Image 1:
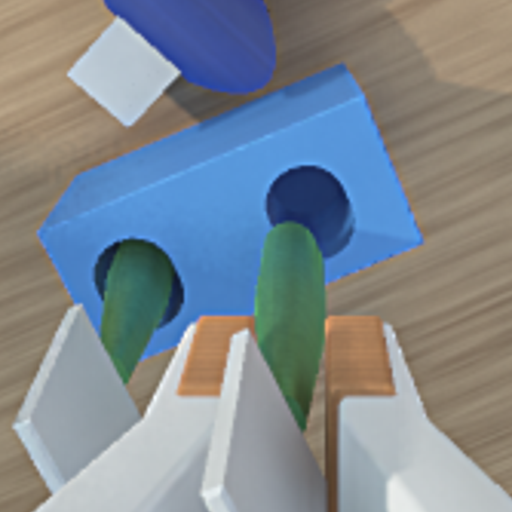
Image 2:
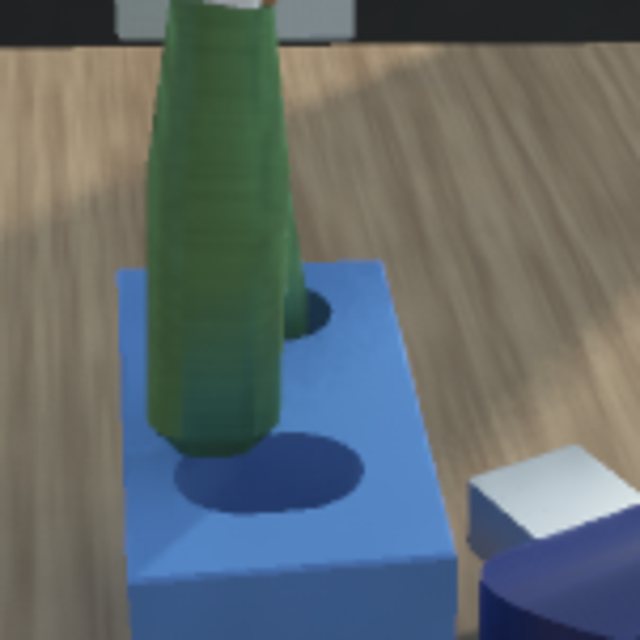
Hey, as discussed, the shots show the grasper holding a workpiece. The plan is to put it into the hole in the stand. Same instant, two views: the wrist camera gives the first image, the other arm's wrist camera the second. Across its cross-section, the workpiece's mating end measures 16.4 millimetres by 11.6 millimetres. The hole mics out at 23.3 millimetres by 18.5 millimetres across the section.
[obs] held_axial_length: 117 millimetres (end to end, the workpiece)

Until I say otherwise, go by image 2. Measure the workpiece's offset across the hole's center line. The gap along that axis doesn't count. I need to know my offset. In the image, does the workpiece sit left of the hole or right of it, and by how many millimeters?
Left of it, 7 mm

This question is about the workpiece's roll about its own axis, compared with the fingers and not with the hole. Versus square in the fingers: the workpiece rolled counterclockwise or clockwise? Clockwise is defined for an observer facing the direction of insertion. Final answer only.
Counterclockwise

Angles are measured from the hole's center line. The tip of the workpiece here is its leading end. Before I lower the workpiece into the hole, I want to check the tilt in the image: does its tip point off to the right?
No

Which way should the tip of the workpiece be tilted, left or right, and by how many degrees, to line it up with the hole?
Right, 3 degrees

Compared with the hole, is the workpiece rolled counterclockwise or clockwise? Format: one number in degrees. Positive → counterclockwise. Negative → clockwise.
2

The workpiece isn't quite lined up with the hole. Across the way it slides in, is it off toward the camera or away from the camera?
away

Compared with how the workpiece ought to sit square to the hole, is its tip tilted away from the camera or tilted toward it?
Toward it

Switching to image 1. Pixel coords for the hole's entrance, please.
(310, 213)

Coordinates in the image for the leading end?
(294, 250)

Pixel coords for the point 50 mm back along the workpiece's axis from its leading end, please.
(289, 341)

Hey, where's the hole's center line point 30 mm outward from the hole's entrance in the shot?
(320, 262)

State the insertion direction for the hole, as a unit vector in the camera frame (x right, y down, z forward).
[-0.06, -0.25, 0.97]

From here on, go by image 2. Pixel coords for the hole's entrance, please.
(269, 472)

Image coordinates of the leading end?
(213, 444)

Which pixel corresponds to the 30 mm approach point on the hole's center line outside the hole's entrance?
(262, 261)

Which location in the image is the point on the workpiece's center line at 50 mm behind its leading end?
(220, 74)

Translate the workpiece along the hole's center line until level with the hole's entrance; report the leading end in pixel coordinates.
(213, 447)

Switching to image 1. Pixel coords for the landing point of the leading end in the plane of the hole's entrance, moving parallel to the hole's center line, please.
(294, 249)
